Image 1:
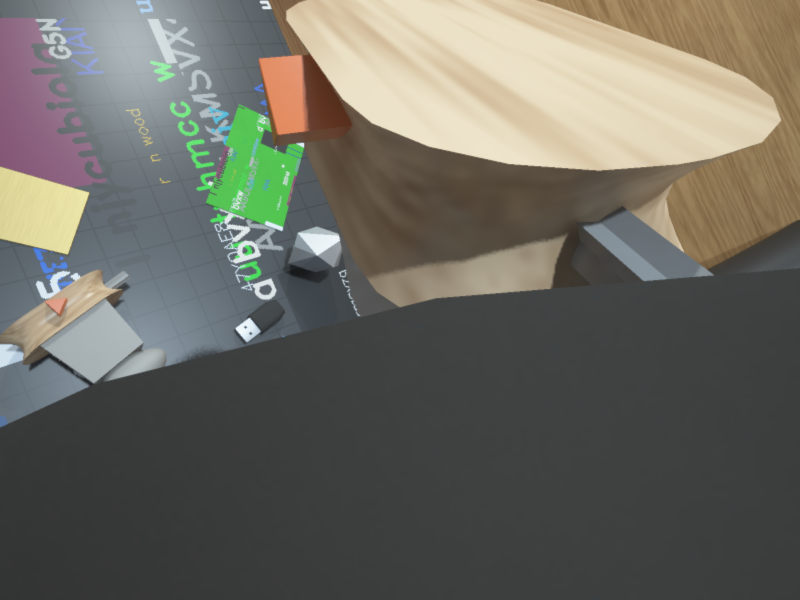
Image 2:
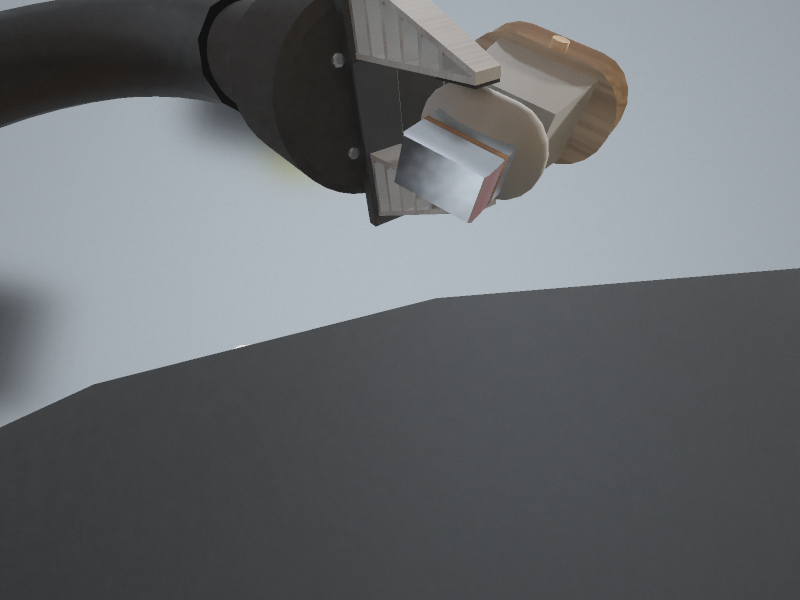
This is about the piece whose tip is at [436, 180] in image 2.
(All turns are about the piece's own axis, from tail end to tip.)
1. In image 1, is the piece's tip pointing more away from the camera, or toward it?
away

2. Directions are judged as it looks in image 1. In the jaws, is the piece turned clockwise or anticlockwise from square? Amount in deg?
19 degrees anticlockwise

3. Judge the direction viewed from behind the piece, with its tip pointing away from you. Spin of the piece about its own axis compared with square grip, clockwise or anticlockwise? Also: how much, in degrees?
19 degrees anticlockwise

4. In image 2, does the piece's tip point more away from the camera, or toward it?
toward
